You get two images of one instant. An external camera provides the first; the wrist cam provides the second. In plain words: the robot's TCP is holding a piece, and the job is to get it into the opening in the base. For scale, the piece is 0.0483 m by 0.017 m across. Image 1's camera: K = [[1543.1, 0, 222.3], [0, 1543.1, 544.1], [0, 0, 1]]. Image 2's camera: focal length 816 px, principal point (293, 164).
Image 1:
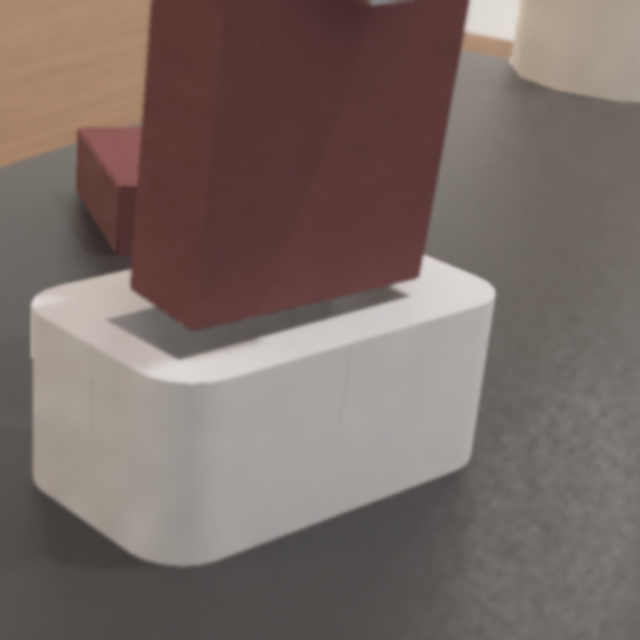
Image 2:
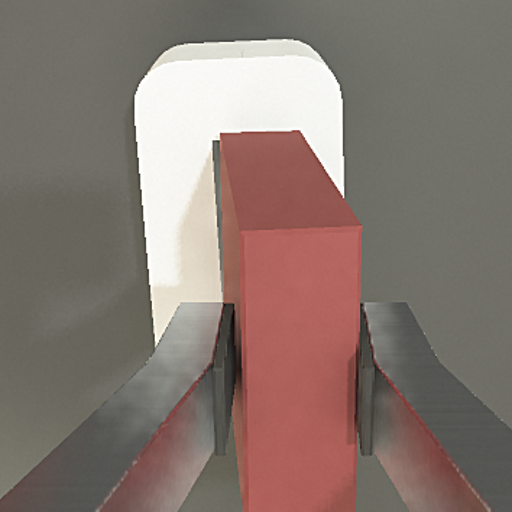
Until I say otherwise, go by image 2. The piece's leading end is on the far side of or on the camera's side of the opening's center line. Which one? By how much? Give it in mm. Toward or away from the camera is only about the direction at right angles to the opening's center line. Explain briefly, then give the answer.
Image 2: leading end at (261, 238), opening at (261, 247)
Image 1: leading end at (278, 286), opening at (262, 307)
Let g be the gap along the axis, d the offset away from image 2's camera, and s the offset to the right in image 2
s ≈ 0.0 mm
In image 2 it looks -2.0 mm out along the axis: 0.36 g + 0.93 d = -2.0
In image 1 it looks 3.7 mm out along the axis: 0.93 g - 0.25 d - 0.26 s = 3.7
Solving: g = 3.1 mm, d = -3.3 mm
So: Camera's side, 3.3 mm

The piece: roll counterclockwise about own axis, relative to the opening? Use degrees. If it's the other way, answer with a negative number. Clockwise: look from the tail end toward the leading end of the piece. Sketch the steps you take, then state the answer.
Across its leading end, its midline runs from (225, 240) to (296, 236)
Matched to the opening, that would run from (225, 241) to (296, 235)
So it's rolled about 2° clockwise
So: -2

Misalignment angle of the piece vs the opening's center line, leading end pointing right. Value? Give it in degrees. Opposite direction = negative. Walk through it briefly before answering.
Leading end at (261, 238)
50 mm back along its center line: (289, 343)
If it were straight, that would be at (269, 345)
The difference has a component of 20.2 px right
At about 6.23 px/mm, that's 20.2 / 6.23 = 3.2 mm
Its tail end leans asin(3.2 / 50) = 4° that way, so its leading end points left
So: -4

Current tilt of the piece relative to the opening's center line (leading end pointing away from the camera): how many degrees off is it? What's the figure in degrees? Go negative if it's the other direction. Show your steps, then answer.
If it were straight, the piece would be seen about 20° from end-on
It's seen about 20° from end-on
Its tail end leans 20 - 20 = 0°
So: 0
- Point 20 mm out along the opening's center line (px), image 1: (271, 189)
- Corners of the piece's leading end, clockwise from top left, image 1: (134, 292), (353, 246), (413, 280), (192, 331)
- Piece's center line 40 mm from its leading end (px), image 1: (310, 41)
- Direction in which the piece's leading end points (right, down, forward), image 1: [-0.10, 0.83, 0.54]
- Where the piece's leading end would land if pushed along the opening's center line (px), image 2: (260, 233)
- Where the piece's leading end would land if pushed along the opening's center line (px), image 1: (277, 303)
